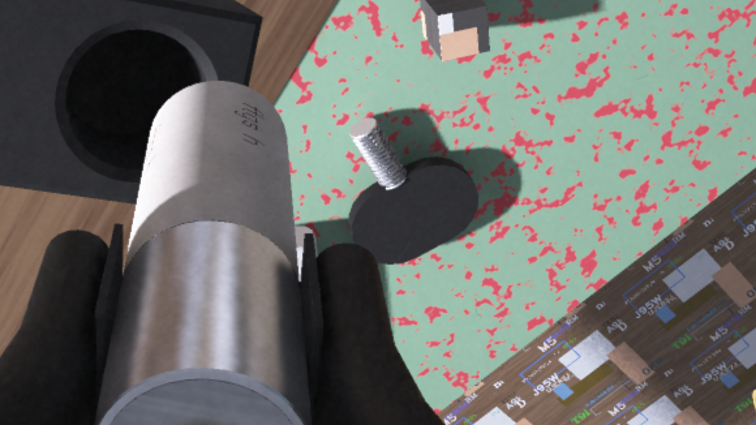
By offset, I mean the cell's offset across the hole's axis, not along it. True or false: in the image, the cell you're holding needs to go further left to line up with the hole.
True
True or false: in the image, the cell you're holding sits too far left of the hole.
False
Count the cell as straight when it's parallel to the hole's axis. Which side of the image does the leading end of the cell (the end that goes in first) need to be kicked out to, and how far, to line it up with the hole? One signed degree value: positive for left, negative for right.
11°
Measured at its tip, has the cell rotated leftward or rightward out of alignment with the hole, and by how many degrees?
Rightward, 11°
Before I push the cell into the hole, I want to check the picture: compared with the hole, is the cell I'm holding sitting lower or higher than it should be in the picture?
lower
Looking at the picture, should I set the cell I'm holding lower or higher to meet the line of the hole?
higher
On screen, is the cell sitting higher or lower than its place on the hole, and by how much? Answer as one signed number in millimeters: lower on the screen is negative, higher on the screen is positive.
-4 mm
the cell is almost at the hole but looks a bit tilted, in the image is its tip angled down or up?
its tip is angled up.
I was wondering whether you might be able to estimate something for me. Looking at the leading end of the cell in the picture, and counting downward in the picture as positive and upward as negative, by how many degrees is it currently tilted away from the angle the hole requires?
-11°
